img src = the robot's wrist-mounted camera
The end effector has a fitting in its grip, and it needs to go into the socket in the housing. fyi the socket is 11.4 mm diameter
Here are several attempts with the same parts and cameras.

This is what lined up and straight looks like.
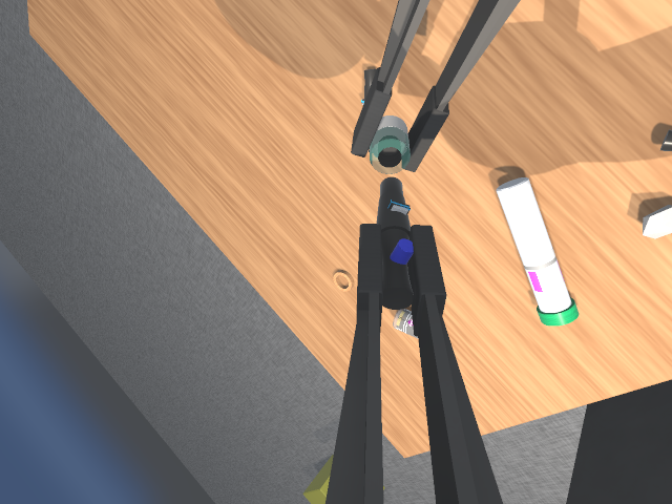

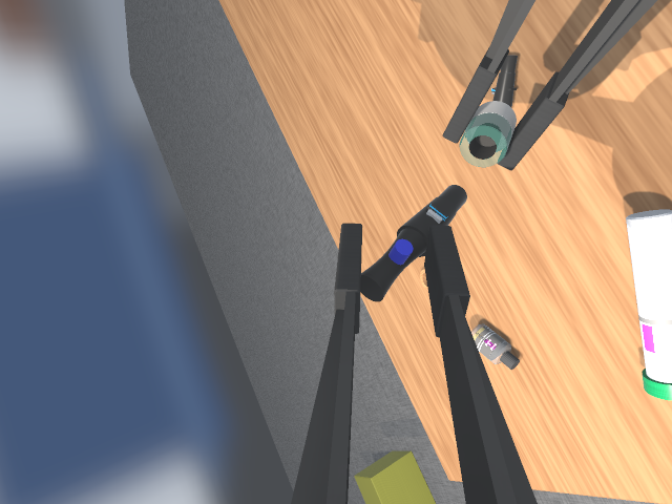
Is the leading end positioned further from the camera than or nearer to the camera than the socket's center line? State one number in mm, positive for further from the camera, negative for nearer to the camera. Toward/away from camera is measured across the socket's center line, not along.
14
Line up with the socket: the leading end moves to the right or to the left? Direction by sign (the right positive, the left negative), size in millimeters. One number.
2
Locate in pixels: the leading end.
(456, 194)
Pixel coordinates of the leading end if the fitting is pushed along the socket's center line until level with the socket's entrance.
(466, 171)
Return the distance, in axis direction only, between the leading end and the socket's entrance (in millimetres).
18

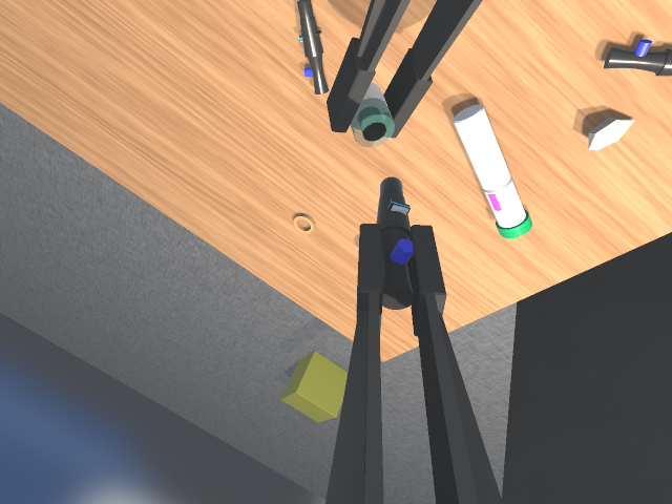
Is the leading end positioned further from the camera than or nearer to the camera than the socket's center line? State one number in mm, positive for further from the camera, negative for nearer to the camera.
5
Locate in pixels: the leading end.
(391, 185)
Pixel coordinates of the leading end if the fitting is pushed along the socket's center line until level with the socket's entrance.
(374, 139)
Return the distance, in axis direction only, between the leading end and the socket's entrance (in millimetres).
30

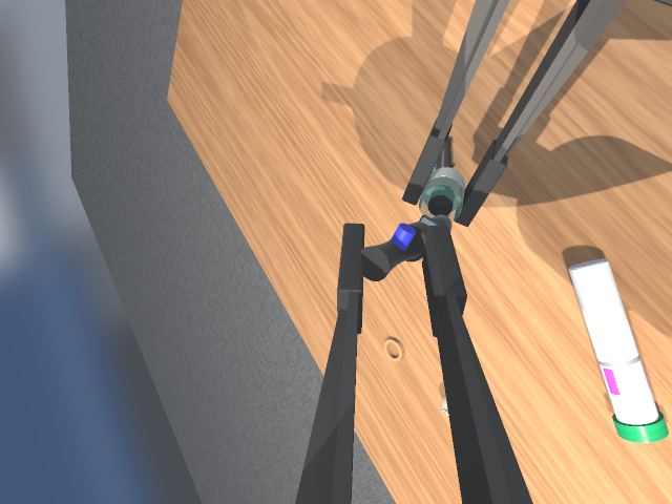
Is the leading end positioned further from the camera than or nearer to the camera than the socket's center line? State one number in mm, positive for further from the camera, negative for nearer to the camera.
5
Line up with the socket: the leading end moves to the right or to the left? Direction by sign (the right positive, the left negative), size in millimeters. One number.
-3
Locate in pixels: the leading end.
(441, 225)
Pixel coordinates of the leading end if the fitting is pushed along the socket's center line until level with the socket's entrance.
(443, 216)
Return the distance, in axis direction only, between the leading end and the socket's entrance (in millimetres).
9

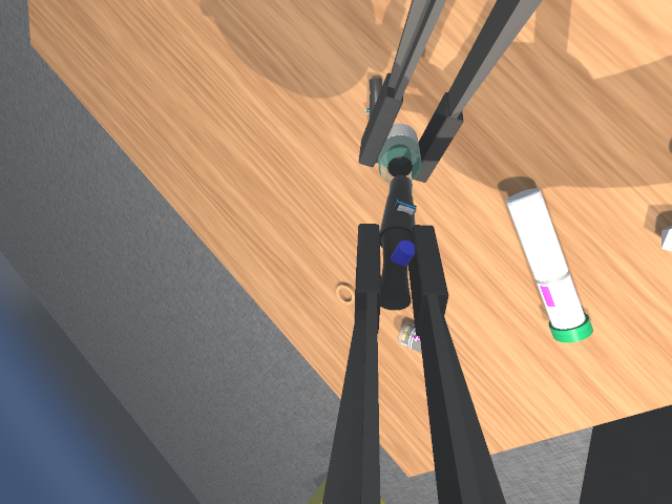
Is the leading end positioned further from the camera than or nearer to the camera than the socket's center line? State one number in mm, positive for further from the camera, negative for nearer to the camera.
2
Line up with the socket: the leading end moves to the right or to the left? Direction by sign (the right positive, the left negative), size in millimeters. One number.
0
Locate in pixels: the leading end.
(401, 184)
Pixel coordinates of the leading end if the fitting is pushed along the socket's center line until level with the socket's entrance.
(399, 170)
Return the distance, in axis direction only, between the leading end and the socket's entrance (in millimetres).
12

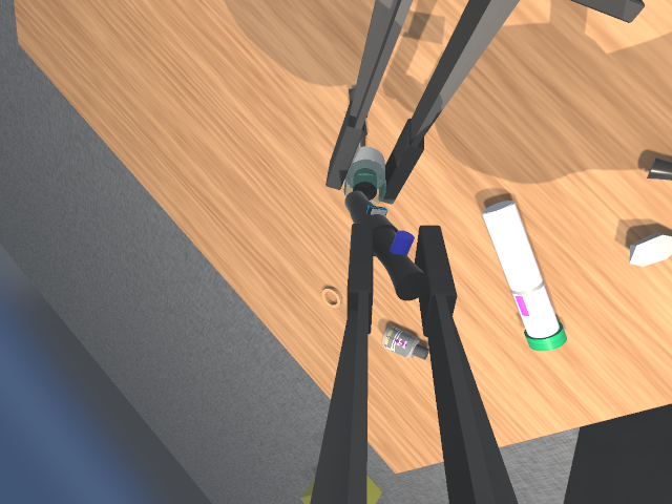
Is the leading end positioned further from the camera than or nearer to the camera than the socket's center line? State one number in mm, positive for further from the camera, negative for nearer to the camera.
-1
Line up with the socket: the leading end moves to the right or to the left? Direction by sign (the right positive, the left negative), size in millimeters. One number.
4
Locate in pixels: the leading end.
(354, 200)
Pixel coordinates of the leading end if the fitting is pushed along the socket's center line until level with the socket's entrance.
(355, 189)
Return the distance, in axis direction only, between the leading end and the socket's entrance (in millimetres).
8

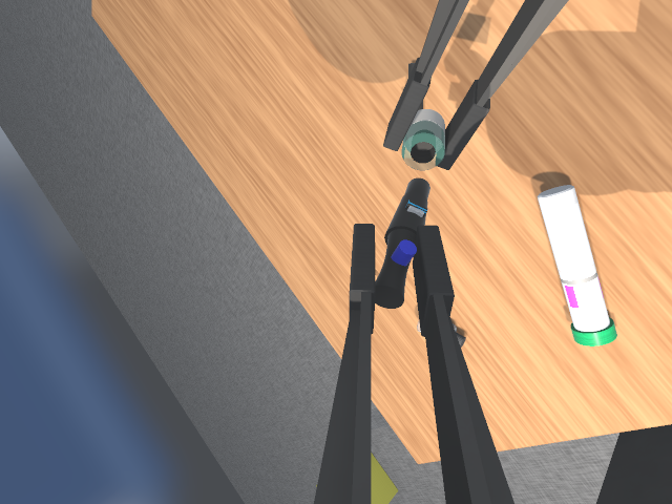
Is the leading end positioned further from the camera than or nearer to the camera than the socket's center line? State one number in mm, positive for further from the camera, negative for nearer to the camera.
5
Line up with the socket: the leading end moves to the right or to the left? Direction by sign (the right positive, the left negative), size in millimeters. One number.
1
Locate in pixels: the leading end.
(419, 186)
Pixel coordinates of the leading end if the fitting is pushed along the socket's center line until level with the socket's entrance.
(421, 162)
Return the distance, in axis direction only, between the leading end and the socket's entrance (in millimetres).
20

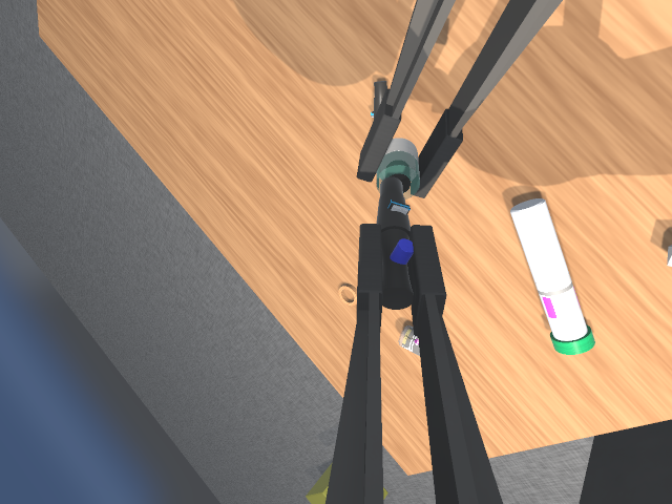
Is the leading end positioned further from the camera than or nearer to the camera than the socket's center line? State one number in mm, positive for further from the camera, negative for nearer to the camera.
-2
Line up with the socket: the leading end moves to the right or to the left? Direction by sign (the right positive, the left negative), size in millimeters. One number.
3
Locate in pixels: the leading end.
(391, 185)
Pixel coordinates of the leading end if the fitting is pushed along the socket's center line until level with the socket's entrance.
(391, 181)
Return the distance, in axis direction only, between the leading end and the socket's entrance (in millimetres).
3
